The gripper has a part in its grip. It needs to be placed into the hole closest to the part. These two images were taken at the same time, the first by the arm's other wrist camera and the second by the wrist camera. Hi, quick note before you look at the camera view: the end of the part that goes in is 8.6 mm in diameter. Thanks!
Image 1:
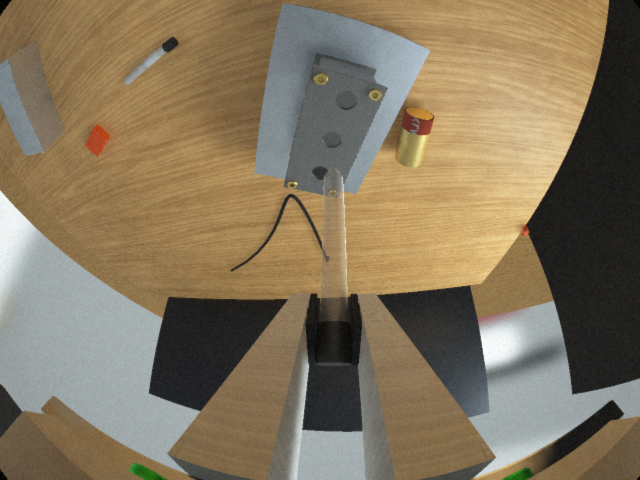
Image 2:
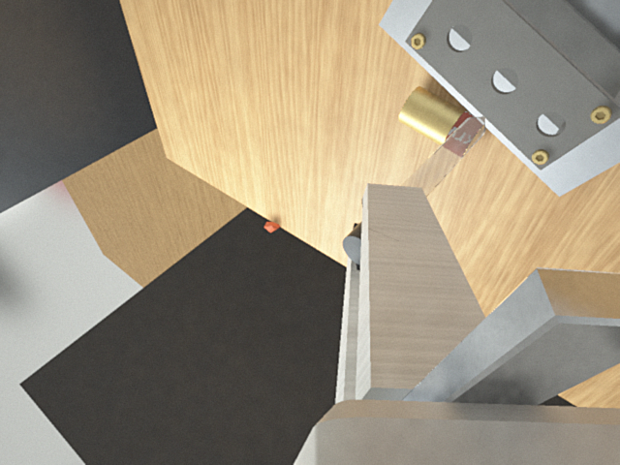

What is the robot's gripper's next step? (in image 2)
Shift the part 4 mm left and 1 mm up in the image. Then guide it straight in.
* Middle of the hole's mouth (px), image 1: (332, 140)
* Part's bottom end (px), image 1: (333, 168)
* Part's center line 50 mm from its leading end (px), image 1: (334, 260)
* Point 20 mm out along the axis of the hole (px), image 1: (332, 159)
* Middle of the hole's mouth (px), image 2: (504, 81)
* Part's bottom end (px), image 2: (482, 119)
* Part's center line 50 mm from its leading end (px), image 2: (419, 185)
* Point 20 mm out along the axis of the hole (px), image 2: (486, 100)
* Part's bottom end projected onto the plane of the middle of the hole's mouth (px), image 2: (512, 86)
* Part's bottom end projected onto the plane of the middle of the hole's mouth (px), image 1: (332, 134)

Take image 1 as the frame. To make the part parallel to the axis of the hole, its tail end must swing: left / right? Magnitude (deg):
0.0 deg
